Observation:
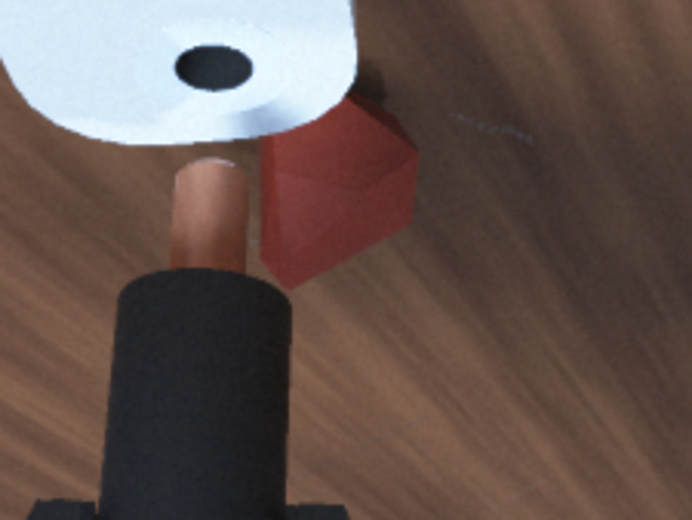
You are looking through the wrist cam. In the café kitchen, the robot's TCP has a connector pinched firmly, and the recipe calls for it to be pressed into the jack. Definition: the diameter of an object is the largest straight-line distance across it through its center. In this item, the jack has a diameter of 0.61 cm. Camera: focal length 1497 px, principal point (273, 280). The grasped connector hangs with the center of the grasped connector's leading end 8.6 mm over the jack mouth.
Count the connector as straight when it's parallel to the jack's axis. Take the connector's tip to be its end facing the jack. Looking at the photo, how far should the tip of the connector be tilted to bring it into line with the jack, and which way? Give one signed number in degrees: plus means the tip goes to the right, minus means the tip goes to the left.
-2°

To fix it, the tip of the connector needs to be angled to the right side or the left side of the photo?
It needs to be angled to the left side.

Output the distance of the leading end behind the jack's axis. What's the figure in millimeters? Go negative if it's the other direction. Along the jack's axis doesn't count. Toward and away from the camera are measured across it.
+1.0
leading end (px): (213, 171)
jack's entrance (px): (213, 68)
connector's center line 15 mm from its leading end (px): (201, 359)
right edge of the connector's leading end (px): (239, 173)
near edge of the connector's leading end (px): (213, 158)
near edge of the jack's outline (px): (214, 43)
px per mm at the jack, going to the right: 13.2
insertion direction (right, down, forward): [0.00, -0.88, 0.47]
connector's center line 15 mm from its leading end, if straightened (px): (209, 356)
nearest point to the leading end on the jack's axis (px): (211, 164)
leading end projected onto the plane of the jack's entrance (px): (215, 76)
